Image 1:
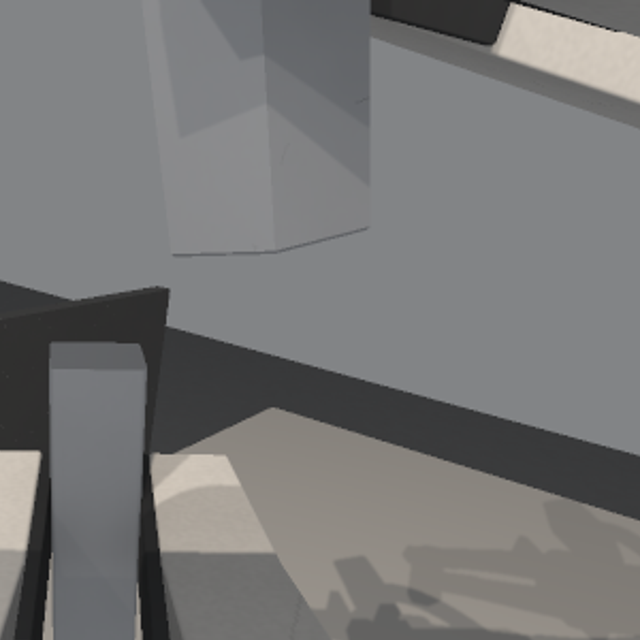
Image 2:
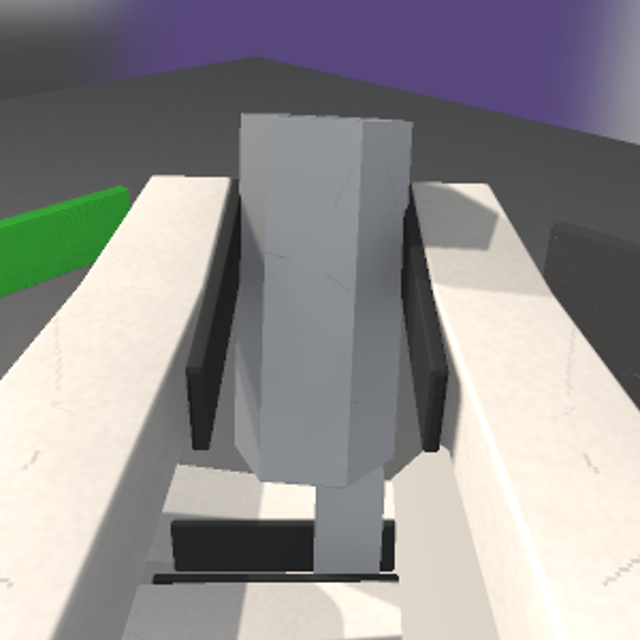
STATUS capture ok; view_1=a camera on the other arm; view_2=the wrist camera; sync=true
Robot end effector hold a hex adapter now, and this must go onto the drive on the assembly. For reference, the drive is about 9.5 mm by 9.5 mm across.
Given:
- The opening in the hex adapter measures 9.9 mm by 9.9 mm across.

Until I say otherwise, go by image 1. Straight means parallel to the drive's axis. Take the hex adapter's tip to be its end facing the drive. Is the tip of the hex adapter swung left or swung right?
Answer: It's swung right.
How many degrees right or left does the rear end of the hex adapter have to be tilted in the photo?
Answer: 10° right.
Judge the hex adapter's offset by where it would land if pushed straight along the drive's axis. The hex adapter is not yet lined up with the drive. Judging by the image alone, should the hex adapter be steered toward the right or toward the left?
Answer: Toward the left
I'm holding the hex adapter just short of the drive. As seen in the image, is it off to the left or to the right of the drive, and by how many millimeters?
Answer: To the right, 15.2 mm
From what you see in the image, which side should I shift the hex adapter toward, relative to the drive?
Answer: The left
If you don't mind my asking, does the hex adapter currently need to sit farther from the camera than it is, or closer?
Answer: farther
